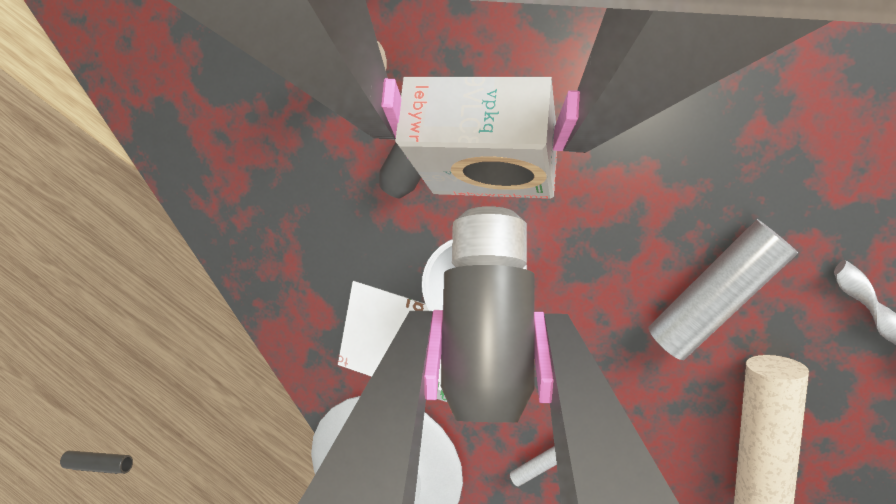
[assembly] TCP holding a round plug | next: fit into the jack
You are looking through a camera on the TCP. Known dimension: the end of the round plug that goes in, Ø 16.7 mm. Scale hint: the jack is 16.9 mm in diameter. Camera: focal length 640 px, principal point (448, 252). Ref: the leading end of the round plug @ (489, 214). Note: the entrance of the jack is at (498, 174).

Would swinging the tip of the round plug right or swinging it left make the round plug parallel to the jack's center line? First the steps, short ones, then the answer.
Tip at (489, 214)
30 mm back along its center line: (487, 347)
If it were straight, that would be at (477, 346)
The difference has a component of 10.6 px right
At about 4.62 px/mm, that's 10.6 / 4.62 = 2.3 mm
Its rear end leans asin(2.3 / 30) = 4° that way, so its tip points left
=> right

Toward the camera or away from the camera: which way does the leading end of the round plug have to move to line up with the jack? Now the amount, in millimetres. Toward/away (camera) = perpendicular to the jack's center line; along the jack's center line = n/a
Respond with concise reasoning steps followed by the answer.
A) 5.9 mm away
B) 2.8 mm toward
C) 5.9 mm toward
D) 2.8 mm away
Tip at (489, 214), jack at (498, 174)
Gap along the axis ≈ 10.7 mm
Pushed straight in, it lands at (493, 169)
Its miss has a component of 4.1 px toward the camera
Scale that way ≈ 1.45 px/mm
Offset = 4.1 / 1.45 = 2.8 mm
=> D

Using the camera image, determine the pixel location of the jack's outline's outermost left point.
(462, 171)

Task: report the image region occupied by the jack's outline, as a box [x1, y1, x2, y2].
[462, 161, 534, 185]

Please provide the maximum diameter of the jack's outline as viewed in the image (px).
72 px

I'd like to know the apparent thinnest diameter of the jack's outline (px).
24 px
